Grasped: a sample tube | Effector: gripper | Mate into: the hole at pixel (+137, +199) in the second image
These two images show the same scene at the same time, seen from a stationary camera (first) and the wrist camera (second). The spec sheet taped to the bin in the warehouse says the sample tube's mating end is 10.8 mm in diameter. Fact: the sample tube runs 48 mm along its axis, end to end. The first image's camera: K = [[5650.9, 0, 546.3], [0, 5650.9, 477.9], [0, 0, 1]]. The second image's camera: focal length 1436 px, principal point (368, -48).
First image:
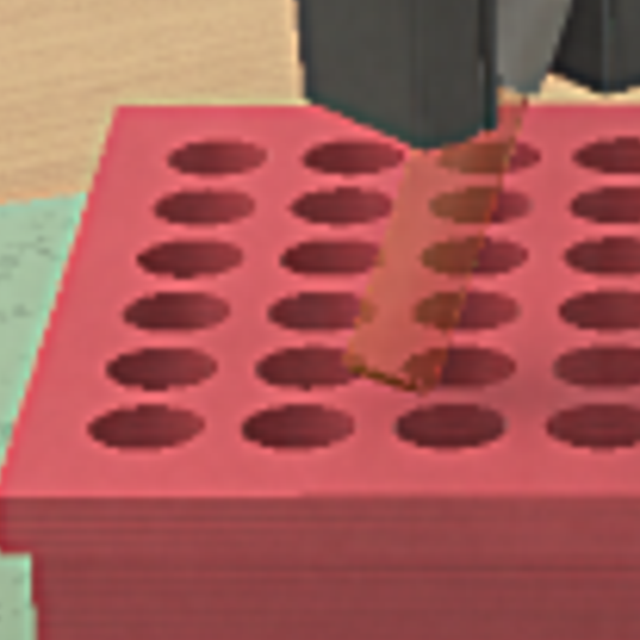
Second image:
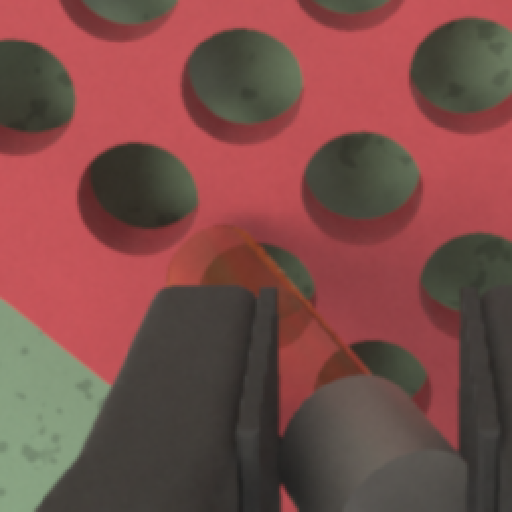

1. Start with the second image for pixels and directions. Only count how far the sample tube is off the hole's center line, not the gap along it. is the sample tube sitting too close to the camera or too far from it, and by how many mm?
too far from the camera, 3 mm
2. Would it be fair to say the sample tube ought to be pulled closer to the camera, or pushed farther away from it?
pulled
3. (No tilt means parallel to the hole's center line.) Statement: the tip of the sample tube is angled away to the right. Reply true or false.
false
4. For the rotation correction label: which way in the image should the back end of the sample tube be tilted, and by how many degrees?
Left, 23.5°
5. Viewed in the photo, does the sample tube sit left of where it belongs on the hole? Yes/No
No
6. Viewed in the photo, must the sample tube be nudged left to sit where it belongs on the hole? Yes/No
Yes
